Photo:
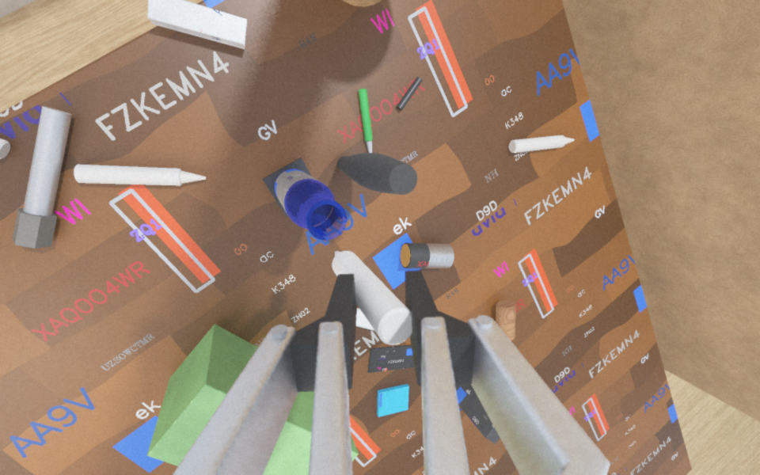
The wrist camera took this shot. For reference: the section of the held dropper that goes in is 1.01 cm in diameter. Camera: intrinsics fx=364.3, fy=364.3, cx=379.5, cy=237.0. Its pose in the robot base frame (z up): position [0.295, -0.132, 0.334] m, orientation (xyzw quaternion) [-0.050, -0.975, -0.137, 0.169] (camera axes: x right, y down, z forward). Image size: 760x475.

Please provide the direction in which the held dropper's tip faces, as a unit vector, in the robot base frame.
[0.00, 0.00, -1.00]
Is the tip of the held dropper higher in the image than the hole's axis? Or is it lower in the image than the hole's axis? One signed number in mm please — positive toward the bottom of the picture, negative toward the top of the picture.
16.6
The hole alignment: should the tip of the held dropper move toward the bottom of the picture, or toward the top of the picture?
Up
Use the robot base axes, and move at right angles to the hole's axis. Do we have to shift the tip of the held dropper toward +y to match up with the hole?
No
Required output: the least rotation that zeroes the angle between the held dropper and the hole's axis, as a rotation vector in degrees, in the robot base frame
[0, 0, 0]
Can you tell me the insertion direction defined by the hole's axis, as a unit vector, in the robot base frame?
[0.00, 0.00, -1.00]
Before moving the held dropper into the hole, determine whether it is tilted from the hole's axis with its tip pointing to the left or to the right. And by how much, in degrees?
0 deg
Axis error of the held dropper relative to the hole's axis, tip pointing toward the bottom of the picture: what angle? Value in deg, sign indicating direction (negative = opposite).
0
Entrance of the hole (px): [326, 220]
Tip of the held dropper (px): [336, 252]
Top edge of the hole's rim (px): [326, 204]
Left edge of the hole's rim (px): [310, 221]
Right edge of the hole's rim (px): [342, 219]
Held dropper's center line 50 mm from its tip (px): [365, 288]
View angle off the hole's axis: 17 deg
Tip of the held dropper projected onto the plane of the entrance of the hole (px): [333, 249]
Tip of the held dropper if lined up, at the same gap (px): [329, 223]
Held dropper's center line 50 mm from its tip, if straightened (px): [364, 287]
